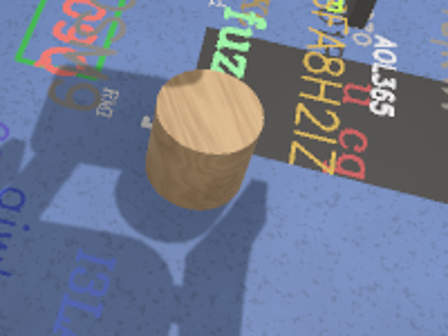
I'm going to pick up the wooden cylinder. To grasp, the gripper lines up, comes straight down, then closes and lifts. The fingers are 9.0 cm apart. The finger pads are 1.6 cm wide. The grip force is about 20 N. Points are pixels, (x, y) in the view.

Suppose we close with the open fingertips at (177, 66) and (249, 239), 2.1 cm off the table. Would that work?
Yes
